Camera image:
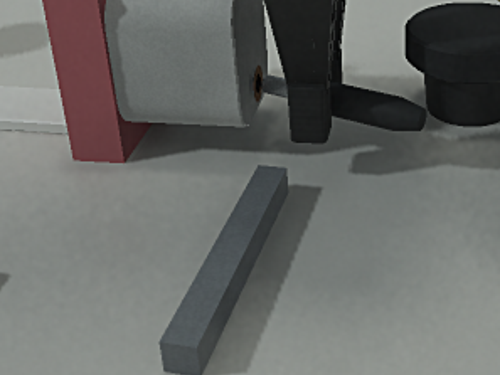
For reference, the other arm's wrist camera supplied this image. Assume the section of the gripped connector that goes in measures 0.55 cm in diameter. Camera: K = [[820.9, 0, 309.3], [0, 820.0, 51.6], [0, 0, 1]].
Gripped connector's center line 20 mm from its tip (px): [325, 97]
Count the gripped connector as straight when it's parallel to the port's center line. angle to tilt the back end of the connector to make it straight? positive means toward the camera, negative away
-15°
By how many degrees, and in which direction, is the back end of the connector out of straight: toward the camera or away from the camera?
15°, toward the camera
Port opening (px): [258, 83]
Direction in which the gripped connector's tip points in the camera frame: [-0.89, -0.18, 0.43]
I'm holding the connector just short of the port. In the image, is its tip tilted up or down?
Up
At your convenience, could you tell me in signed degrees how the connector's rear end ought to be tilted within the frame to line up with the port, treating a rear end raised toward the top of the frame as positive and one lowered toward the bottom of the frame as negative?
+9°
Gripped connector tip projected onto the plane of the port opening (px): [258, 83]
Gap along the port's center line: 1.9 mm
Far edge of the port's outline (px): [260, 83]
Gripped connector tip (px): [264, 83]
